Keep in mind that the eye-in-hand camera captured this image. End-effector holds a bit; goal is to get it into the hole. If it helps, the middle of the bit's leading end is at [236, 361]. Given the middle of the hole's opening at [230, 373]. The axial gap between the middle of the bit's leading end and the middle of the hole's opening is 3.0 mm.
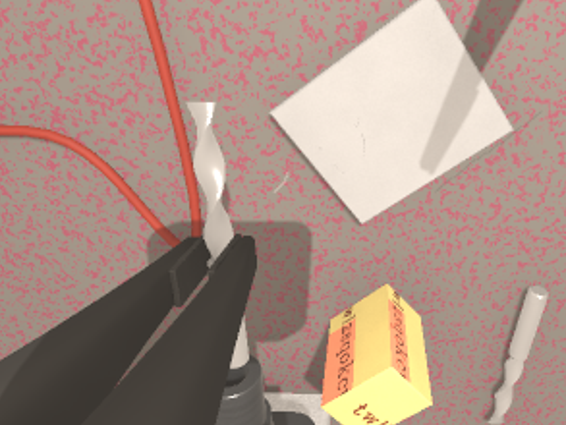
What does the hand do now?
Tilt the bit's back end 9° toward the viewer, pivoting on its leading end. Shift the bit 2.0 mm to the left and 1.2 mm toward the viewer. Then guide it straight in.
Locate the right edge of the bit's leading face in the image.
[246, 359]
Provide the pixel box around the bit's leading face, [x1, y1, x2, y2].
[225, 355, 246, 368]
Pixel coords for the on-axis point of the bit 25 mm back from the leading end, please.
[226, 291]
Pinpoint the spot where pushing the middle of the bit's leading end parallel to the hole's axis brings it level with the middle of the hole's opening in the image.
[237, 368]
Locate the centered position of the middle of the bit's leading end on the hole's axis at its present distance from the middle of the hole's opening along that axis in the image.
[229, 366]
